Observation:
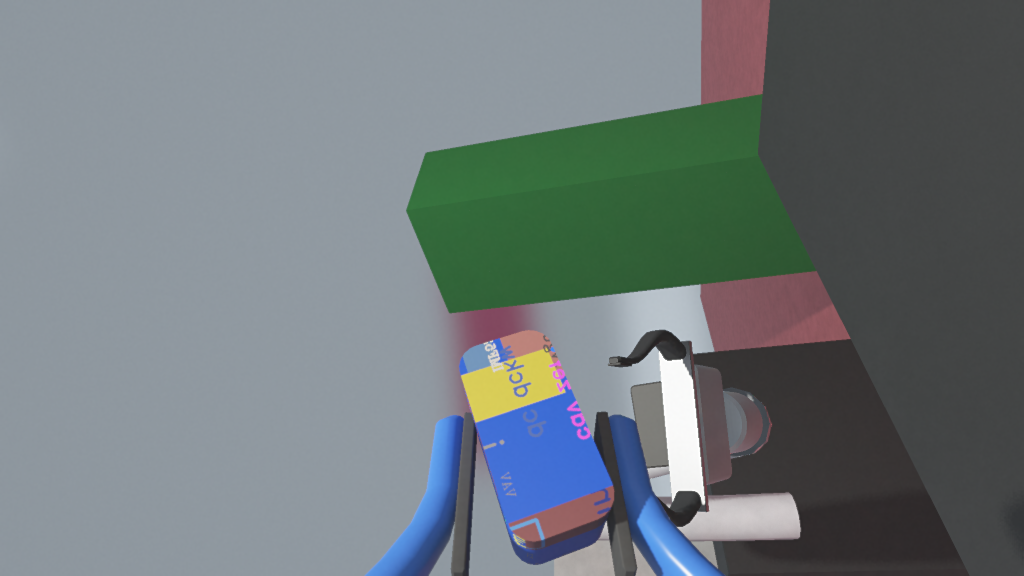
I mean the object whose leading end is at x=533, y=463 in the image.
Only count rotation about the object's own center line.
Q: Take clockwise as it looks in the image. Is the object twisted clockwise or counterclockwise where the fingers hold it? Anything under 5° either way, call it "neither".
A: Counterclockwise
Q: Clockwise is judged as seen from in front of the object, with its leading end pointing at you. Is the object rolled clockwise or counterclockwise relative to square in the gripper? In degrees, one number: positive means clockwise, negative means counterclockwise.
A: +18
